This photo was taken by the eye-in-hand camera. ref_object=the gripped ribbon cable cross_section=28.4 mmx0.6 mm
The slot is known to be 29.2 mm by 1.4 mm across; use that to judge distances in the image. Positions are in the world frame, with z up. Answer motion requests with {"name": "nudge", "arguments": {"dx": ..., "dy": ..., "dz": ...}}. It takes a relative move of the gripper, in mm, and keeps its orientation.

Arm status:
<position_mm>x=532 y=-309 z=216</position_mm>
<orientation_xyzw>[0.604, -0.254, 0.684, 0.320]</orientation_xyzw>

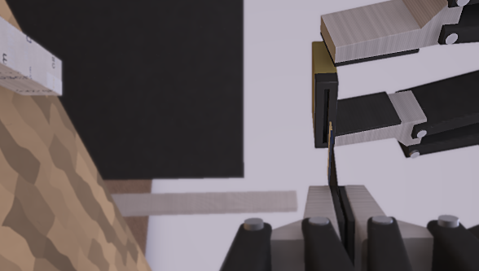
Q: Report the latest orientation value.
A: [0.604, -0.254, 0.684, 0.320]

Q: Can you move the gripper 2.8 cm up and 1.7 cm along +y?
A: {"name": "nudge", "arguments": {"dx": 0, "dy": 17, "dz": 28}}
